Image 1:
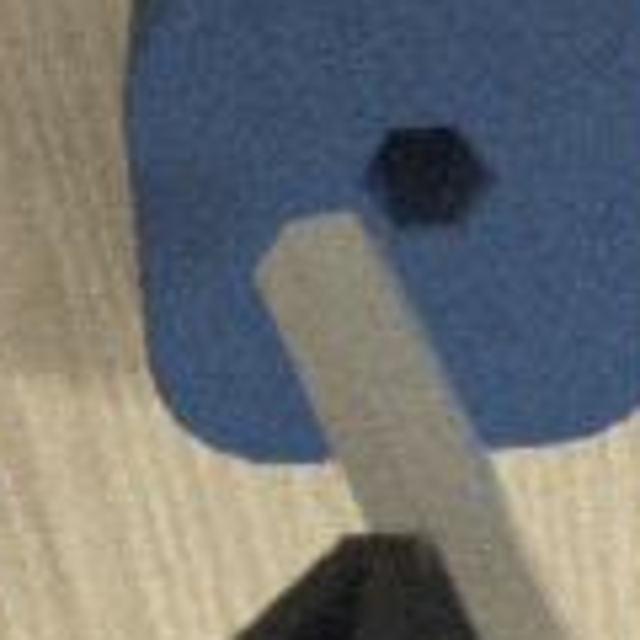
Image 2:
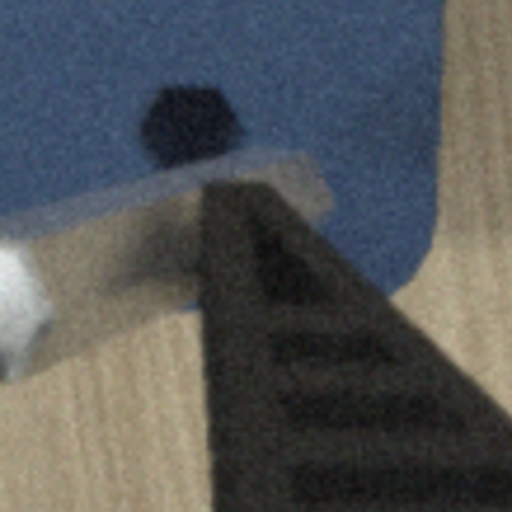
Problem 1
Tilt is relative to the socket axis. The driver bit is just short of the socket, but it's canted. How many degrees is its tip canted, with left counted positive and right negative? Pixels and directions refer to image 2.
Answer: -17°

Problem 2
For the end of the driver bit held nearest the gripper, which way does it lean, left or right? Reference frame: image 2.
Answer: left

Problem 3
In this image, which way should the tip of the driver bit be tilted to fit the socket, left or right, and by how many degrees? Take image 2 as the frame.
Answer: Left, 17 degrees

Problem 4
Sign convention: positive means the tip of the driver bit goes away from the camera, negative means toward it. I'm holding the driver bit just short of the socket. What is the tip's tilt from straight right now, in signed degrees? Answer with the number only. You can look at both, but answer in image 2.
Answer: 14

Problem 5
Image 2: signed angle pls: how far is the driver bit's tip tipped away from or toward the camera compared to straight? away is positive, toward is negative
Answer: +14°

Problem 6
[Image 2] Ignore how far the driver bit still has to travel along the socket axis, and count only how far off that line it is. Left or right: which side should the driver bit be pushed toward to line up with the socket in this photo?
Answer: left
